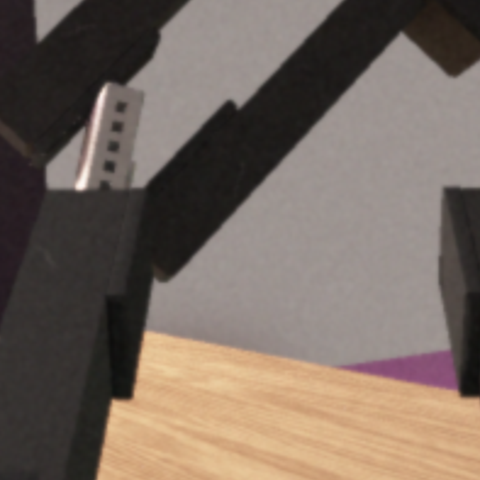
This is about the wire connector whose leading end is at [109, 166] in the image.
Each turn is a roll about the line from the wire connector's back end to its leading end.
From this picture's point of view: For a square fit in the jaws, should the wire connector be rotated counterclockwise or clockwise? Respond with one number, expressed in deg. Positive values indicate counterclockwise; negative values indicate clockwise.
-32

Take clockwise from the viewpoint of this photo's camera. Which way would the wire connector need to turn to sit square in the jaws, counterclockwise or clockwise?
Clockwise

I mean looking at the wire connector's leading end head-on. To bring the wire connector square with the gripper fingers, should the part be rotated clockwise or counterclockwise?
Clockwise
